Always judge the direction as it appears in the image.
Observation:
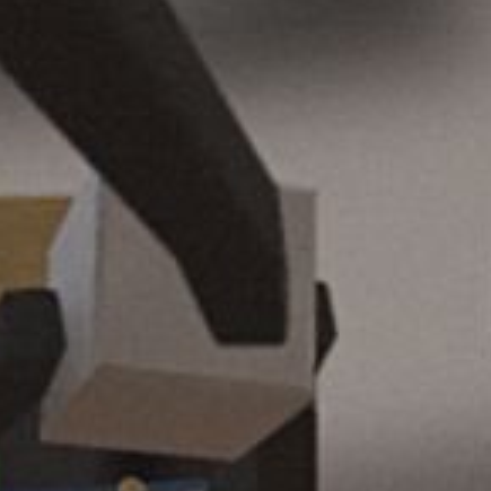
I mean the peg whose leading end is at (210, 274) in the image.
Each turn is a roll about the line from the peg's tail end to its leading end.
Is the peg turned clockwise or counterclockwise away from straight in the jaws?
clockwise
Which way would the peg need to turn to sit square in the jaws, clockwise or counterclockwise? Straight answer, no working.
counterclockwise
